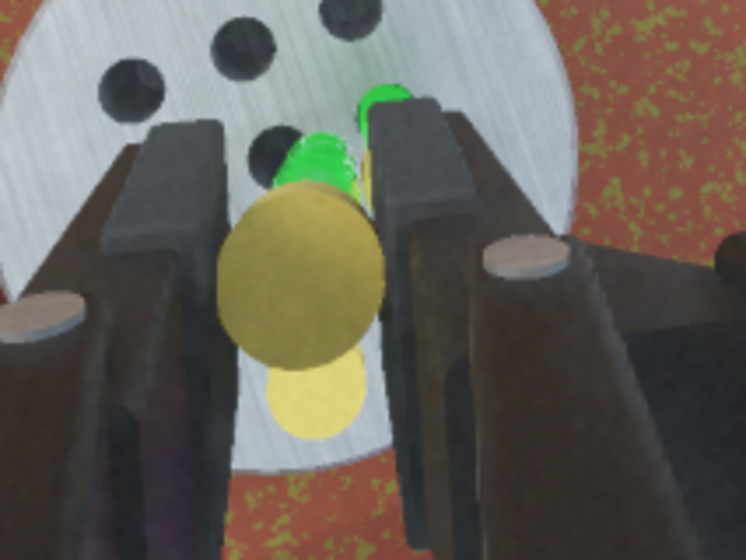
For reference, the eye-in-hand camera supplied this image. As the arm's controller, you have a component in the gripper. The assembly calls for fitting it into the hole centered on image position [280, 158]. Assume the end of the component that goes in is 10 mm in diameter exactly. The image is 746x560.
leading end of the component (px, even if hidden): (321, 166)
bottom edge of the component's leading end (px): (320, 199)
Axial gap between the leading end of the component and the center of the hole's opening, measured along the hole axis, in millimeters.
Can't tell exactly from nearly end-on: roughly 13 to 36 mm. A look from the side would help.
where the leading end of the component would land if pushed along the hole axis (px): (321, 135)
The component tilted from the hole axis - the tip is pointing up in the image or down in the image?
down
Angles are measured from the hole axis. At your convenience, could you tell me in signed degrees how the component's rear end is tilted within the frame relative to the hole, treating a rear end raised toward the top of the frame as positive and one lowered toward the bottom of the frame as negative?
+6°
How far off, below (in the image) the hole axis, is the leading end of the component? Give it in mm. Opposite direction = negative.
-3.6
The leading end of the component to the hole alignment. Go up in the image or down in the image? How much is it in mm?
3.6 mm down
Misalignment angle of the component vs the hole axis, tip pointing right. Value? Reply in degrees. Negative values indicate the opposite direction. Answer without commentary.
1
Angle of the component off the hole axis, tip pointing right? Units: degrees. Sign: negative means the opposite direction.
1
